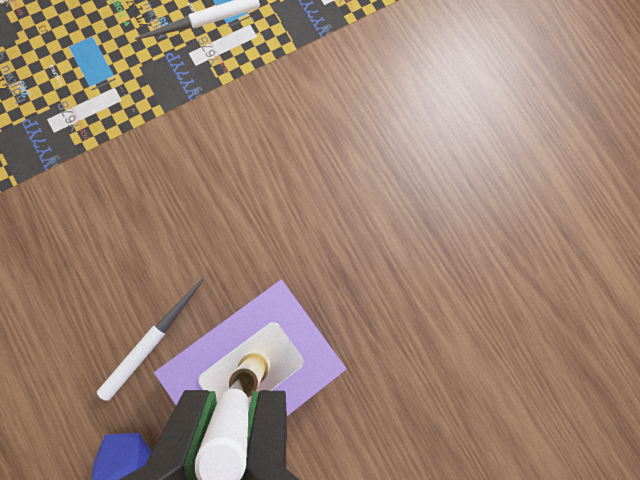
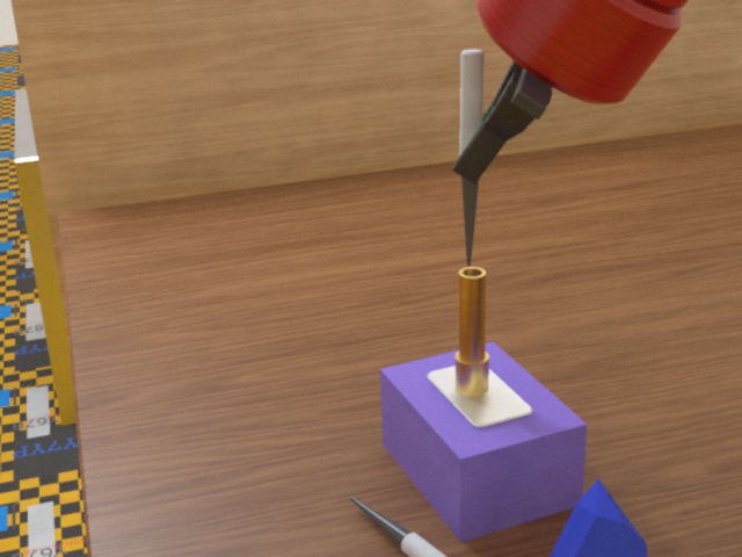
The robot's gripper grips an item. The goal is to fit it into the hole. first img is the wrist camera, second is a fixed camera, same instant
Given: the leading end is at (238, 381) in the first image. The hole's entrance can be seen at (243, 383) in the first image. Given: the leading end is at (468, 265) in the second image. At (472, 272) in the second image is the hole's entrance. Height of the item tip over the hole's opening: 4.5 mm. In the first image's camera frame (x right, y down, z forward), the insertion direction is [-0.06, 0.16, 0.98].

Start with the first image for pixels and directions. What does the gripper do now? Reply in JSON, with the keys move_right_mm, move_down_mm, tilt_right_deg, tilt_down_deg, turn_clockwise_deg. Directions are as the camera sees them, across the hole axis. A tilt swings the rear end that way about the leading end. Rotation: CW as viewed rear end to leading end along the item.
{"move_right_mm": 1.8, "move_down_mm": 1.4, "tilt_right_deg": -5, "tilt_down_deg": 0, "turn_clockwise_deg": 0}
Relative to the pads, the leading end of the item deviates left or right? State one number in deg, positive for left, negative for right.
10
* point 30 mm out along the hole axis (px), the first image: (234, 397)
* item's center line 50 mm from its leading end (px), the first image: (232, 407)
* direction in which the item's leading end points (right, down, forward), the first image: [-0.15, 0.16, 0.97]
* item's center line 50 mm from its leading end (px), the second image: (470, 163)
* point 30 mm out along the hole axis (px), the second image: (472, 214)
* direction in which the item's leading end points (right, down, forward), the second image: [0.02, 0.94, 0.34]
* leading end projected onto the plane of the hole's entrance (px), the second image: (468, 274)
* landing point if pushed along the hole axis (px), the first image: (239, 380)
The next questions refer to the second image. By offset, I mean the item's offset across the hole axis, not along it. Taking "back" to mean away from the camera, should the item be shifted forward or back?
back
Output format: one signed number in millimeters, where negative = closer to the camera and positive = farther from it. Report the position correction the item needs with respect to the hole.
2
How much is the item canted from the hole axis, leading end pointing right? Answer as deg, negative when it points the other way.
-1
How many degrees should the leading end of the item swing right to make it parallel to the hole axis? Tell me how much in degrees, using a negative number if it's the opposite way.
1
